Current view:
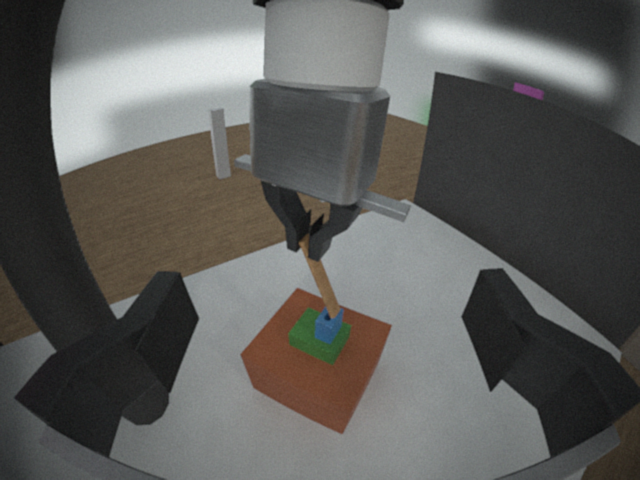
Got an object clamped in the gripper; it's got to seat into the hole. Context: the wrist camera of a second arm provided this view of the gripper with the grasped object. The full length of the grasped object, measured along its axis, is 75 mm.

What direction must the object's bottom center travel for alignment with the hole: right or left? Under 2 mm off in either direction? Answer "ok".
Left
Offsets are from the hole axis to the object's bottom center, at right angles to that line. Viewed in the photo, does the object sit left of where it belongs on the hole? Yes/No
No
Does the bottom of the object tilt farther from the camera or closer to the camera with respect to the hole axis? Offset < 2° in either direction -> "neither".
Closer
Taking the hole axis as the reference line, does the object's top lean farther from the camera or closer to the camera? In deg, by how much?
Farther, 11°
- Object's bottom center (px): (335, 313)
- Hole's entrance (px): (329, 314)
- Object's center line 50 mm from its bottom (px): (316, 265)
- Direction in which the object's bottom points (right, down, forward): [0.33, 0.87, 0.37]
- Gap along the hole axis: 7 mm
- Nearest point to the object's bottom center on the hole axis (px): (330, 309)
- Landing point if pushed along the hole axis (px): (334, 318)
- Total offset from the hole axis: 6 mm
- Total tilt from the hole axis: 24°
